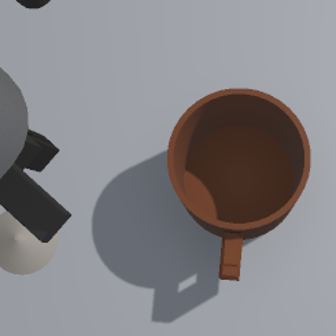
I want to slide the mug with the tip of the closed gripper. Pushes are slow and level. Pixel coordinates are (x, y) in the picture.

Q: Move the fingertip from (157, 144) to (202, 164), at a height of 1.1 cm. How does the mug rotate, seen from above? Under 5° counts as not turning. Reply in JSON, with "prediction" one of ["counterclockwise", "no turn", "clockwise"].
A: {"prediction": "no turn"}
